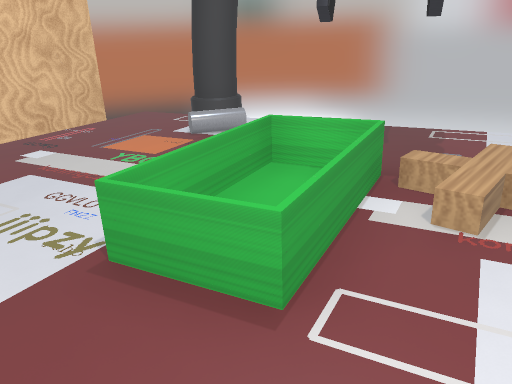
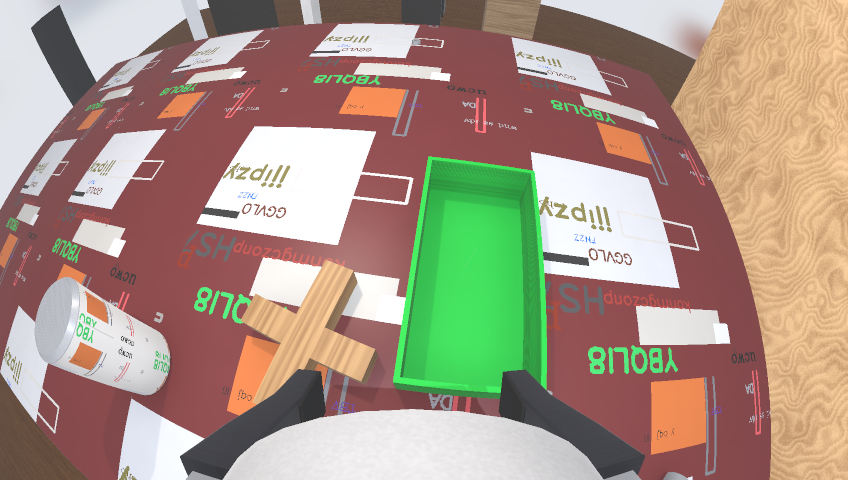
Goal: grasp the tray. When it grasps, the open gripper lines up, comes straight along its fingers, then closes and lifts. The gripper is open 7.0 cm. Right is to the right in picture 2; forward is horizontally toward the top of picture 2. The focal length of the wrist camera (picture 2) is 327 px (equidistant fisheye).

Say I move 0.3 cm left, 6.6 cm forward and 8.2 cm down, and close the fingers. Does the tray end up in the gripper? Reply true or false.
true

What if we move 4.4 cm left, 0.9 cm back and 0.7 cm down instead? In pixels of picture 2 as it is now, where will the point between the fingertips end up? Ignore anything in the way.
[306, 410]

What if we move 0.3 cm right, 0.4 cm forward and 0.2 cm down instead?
[420, 386]
